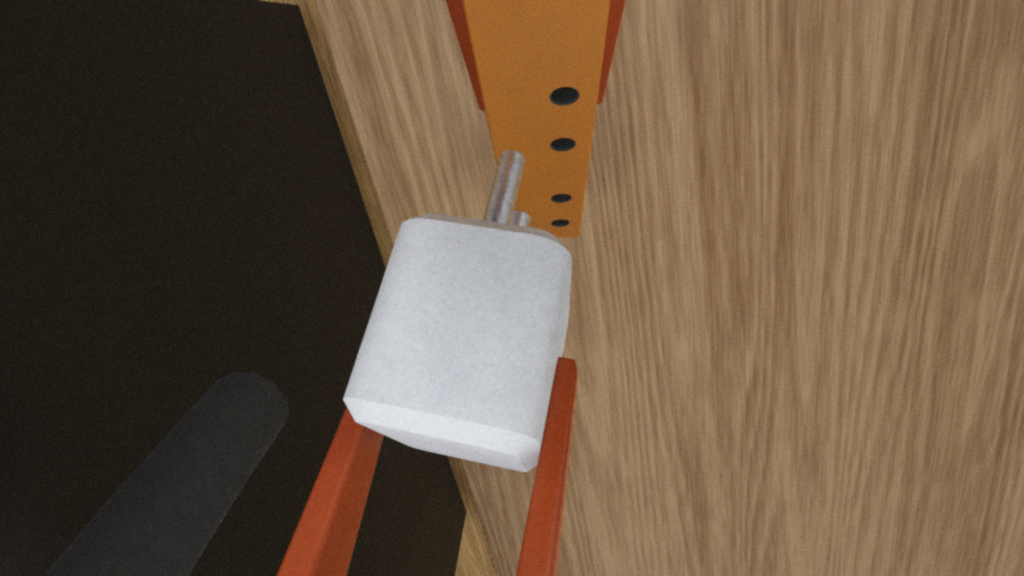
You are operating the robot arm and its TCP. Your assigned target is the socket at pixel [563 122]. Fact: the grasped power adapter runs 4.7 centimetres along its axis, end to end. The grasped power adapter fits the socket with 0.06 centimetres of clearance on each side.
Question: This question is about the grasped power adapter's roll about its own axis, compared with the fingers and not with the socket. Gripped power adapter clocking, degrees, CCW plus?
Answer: -3°

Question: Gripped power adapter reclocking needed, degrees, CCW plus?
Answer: +3°

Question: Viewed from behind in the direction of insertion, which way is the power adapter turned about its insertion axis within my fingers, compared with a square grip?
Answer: Clockwise

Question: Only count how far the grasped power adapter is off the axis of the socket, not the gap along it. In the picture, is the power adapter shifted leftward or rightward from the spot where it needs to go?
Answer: It's shifted leftward.

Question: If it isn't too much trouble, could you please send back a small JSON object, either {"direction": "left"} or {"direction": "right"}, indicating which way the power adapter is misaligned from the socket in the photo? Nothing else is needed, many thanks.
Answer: {"direction": "left"}

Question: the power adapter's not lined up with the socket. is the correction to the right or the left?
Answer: to the right

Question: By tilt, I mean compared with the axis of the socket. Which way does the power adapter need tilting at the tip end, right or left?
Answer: Left

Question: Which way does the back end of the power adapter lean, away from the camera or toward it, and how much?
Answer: Toward the camera, 7 degrees.

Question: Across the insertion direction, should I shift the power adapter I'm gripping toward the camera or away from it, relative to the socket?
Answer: I should shift it away from the camera.

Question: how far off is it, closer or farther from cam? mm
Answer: closer, 17.4 mm

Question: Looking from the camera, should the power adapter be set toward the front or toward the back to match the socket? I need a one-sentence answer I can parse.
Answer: It should be set toward the back.
